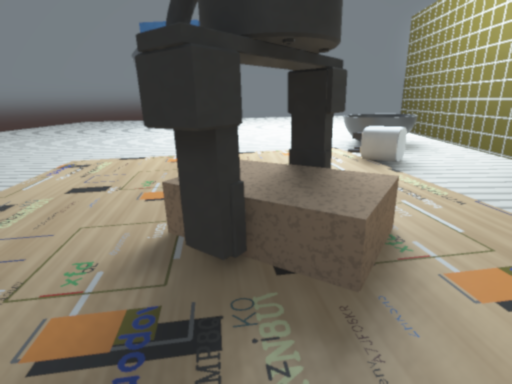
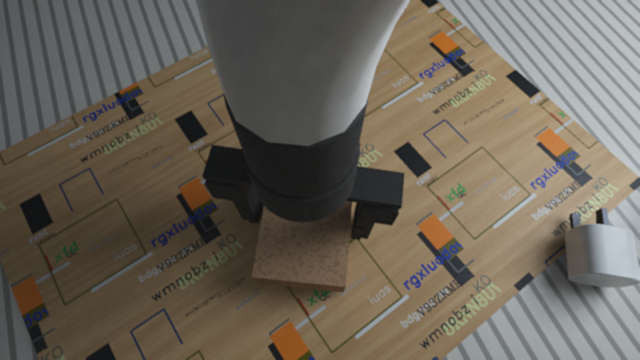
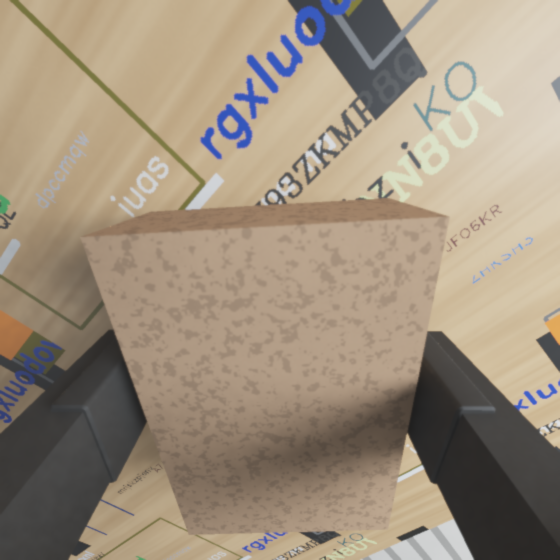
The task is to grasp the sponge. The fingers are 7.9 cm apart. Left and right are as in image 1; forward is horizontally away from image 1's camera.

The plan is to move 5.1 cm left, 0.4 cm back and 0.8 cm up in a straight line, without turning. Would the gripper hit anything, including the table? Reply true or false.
true
